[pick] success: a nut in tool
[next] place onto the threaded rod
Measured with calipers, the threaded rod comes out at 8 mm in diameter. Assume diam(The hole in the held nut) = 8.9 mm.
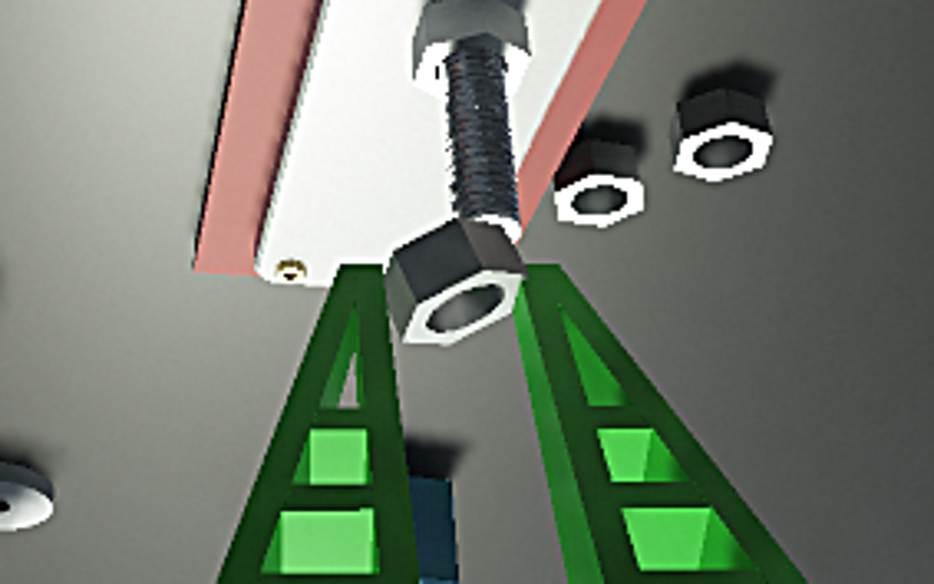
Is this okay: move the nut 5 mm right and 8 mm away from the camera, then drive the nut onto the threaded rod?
No. Tilt the nut's rear end 20° left and 5° towards the camera, pivoting on its leading end. Then make that move, and slide it straight on.
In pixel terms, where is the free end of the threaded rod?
[487, 234]
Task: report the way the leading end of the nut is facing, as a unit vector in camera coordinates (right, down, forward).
[-0.36, -0.77, 0.52]
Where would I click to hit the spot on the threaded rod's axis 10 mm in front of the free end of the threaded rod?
[495, 312]
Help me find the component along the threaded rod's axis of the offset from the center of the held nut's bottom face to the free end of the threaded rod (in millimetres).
7
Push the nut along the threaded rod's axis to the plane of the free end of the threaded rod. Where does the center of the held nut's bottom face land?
[435, 198]
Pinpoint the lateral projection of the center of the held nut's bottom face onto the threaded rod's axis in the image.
[493, 288]
